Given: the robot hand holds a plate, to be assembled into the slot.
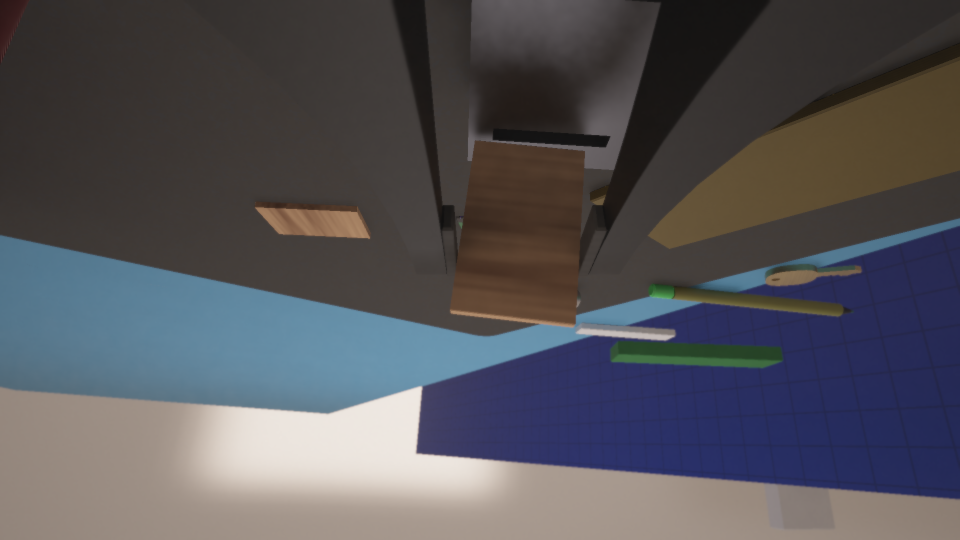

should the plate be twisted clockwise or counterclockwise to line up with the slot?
clockwise

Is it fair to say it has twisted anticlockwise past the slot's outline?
Yes

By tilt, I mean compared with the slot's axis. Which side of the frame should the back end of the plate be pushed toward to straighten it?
Right

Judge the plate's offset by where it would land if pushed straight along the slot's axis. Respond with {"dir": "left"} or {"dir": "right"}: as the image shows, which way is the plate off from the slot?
{"dir": "left"}

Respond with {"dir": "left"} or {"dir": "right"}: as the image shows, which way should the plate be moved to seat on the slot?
{"dir": "right"}

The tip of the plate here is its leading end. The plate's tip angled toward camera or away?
toward

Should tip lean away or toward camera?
away

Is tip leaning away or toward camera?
toward
